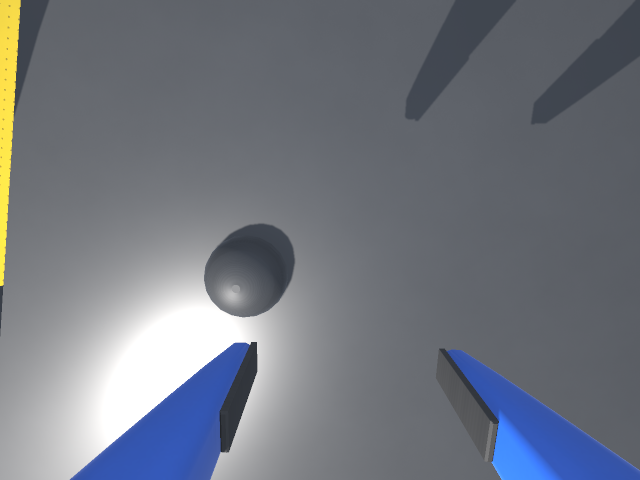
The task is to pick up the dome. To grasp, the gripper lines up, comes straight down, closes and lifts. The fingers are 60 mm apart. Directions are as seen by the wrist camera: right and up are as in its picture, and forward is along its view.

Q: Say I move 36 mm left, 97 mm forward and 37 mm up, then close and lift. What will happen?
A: A finger hits the dome on the way in.

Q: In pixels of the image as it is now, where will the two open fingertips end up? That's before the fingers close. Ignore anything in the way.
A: (232, 243) and (324, 246)

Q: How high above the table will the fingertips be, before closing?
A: 12 mm

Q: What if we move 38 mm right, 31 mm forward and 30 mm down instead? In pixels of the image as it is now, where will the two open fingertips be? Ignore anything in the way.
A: (359, 397) and (496, 401)

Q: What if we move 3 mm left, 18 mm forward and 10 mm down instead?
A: (259, 365) and (411, 370)

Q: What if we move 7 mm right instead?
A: (278, 356) and (457, 362)

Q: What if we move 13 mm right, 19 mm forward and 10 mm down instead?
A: (300, 362) and (450, 367)

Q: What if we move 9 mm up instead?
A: (257, 329) and (436, 335)

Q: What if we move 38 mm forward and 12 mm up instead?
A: (274, 298) and (404, 302)
